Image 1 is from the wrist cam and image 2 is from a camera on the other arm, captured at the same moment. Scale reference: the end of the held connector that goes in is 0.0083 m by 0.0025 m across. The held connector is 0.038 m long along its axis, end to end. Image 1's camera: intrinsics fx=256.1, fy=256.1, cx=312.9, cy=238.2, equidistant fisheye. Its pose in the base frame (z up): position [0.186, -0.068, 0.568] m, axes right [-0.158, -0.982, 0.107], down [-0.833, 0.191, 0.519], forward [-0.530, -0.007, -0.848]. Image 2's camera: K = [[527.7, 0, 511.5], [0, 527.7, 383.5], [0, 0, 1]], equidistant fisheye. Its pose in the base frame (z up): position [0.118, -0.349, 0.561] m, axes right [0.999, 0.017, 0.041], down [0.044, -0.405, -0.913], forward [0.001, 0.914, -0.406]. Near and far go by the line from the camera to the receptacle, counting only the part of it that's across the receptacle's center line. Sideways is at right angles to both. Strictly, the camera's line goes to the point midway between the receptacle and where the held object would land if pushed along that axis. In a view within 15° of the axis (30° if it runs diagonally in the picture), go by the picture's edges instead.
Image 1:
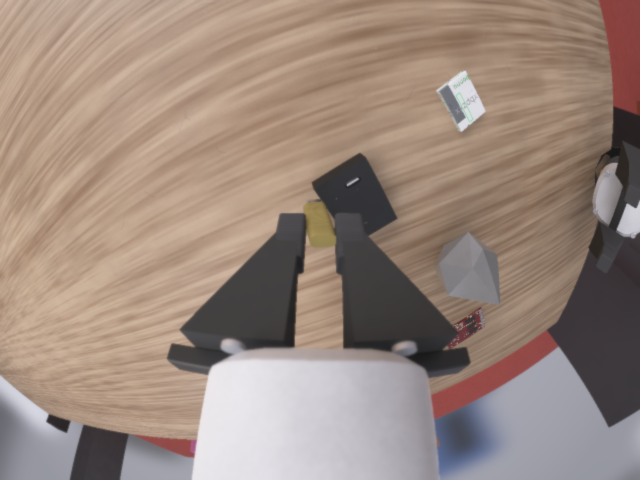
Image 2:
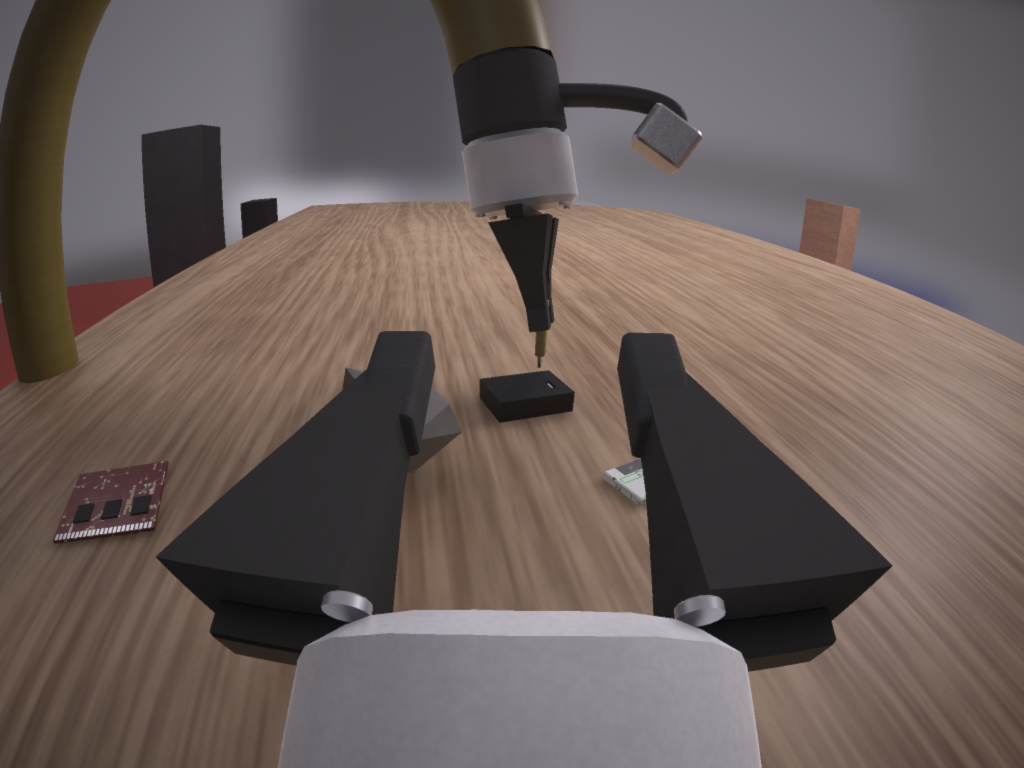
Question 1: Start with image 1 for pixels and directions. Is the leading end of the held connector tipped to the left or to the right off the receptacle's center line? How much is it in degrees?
0.0 deg
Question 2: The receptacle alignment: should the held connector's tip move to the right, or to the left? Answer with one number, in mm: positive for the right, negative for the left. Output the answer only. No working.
22.4
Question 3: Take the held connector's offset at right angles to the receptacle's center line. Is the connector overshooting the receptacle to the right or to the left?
left
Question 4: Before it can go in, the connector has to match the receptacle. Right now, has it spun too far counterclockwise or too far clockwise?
clockwise
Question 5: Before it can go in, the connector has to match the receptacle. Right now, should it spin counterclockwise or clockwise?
counterclockwise
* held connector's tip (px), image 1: (312, 201)
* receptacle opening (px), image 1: (353, 182)
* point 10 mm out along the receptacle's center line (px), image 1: (358, 189)
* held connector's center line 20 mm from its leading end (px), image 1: (317, 219)
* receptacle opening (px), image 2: (550, 384)
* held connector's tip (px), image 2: (539, 365)
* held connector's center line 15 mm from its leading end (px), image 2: (541, 340)
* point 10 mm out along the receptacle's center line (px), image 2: (552, 367)
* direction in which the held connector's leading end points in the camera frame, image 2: [-0.04, 0.91, 0.41]
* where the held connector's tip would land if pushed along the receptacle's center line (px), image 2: (539, 368)
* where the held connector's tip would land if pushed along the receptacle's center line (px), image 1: (312, 200)
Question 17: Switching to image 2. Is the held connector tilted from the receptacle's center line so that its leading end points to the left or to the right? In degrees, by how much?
0.0 deg
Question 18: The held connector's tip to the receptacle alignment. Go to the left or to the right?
right
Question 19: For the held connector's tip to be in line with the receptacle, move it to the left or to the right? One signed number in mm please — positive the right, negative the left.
6.9
